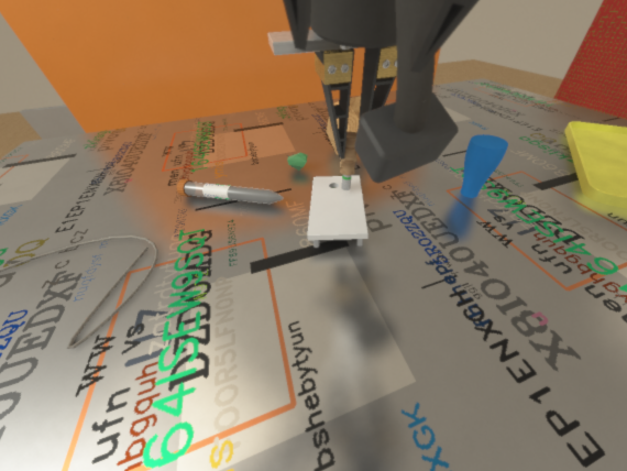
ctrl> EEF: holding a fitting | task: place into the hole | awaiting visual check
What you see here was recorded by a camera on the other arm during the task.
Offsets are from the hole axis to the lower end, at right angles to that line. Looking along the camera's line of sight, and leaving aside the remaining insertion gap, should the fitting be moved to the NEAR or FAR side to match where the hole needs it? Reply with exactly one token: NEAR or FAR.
FAR

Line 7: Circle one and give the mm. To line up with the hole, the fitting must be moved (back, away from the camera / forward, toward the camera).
Back, away from the camera, 7.8 mm

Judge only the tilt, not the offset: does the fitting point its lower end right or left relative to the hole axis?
left

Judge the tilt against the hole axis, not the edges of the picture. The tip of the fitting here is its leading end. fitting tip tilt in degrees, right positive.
-5

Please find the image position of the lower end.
(345, 188)

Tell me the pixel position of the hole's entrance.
(333, 185)

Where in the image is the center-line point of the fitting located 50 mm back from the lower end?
(351, 135)

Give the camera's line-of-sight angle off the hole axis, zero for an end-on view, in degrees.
57°

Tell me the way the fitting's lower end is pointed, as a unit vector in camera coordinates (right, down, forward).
[-0.07, 0.76, 0.65]

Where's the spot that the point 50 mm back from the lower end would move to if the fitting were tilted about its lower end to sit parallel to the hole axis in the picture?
(345, 135)

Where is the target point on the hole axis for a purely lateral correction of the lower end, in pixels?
(333, 183)

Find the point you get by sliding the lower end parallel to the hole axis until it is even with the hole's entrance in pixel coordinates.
(345, 189)
